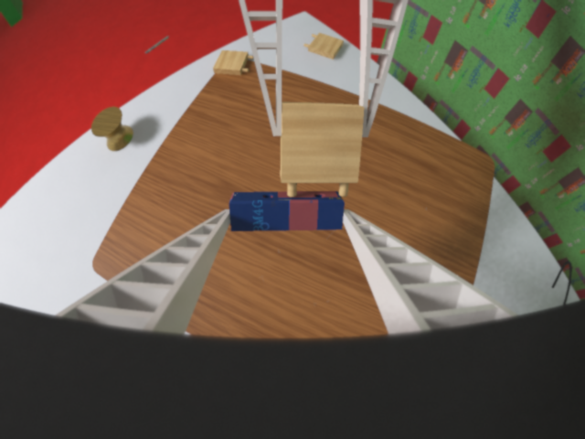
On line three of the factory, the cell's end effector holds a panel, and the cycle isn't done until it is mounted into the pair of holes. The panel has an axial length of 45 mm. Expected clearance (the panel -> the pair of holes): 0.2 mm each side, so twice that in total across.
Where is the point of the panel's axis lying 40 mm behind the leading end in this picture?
(321, 115)
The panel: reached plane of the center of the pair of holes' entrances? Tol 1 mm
yes
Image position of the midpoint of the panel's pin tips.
(317, 195)
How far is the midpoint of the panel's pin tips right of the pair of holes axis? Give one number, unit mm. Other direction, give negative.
11.9
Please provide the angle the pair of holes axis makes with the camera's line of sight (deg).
68.8°
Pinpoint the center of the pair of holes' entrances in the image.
(294, 195)
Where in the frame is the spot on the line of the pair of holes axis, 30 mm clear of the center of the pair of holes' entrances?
(294, 136)
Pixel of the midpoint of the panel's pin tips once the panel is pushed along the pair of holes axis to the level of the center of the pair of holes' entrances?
(317, 196)
